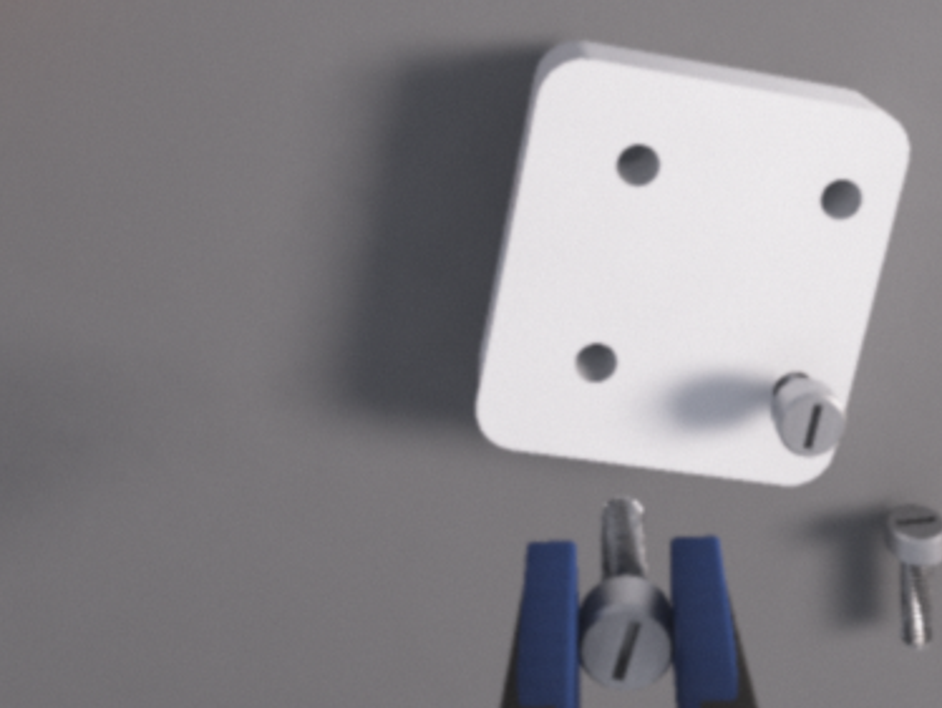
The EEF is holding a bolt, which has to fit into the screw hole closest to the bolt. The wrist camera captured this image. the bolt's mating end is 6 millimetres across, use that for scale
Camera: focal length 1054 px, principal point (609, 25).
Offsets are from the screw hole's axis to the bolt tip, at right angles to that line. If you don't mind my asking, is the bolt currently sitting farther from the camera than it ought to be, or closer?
farther
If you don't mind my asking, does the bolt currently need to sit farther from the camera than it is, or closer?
closer
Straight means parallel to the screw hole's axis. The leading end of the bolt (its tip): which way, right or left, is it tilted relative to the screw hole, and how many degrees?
Right, 5°
